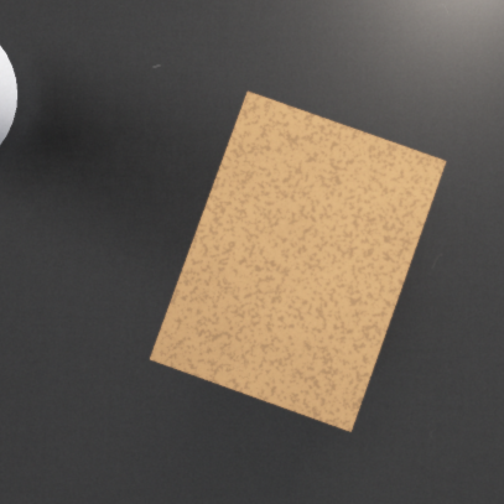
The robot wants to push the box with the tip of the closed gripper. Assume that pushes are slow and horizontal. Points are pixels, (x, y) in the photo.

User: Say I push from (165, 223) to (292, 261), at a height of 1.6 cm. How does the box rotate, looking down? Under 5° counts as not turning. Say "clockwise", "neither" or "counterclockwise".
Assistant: counterclockwise
